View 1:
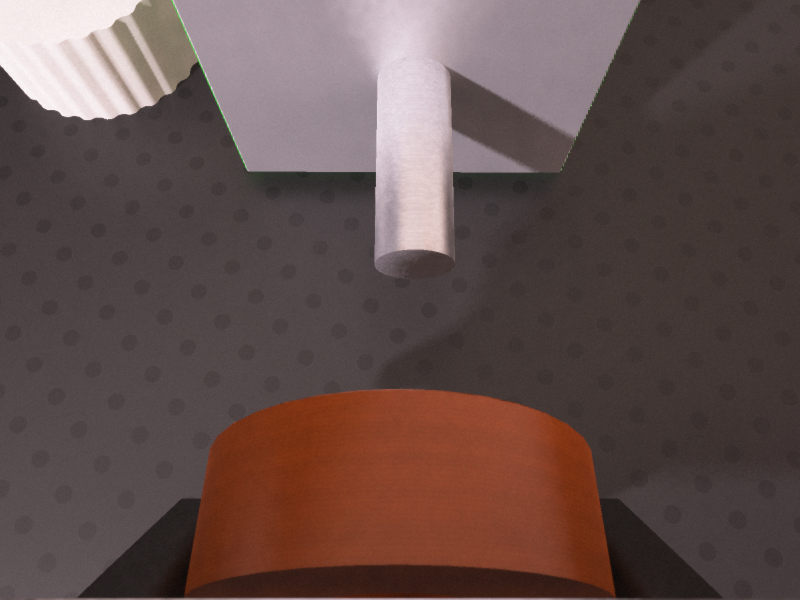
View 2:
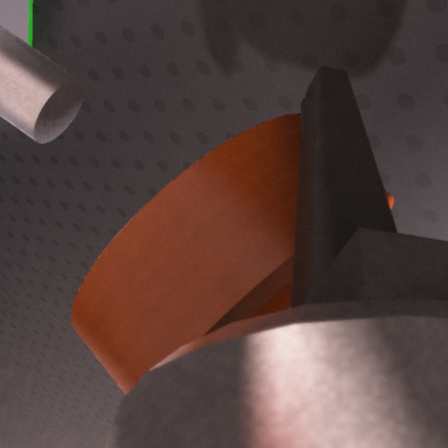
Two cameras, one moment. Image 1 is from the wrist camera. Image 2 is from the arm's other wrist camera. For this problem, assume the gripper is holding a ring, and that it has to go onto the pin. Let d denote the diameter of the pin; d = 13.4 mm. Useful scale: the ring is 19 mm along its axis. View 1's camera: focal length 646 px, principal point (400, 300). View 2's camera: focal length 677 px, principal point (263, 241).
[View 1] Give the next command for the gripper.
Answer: Swing the ring's rear end 15° to the far side, pivoting on its leading end. Then push it straight on.
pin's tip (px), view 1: (414, 265)
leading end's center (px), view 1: (400, 470)
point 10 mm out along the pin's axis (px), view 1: (415, 323)
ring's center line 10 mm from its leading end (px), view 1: (400, 540)
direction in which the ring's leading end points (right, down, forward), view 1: [0.00, -0.83, 0.56]
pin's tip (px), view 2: (59, 111)
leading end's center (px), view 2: (203, 230)
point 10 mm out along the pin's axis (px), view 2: (105, 143)
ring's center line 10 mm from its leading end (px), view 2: (240, 272)
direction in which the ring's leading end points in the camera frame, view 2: [-0.65, -0.72, 0.23]
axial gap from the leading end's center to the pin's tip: 3.30 cm
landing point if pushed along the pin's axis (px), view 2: (54, 124)
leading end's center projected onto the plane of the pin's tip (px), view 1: (401, 261)

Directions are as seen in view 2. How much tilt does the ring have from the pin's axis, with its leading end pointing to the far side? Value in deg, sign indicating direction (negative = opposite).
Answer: 9

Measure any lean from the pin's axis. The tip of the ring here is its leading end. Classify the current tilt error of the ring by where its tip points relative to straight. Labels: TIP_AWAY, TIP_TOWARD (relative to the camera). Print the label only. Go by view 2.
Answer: TIP_AWAY
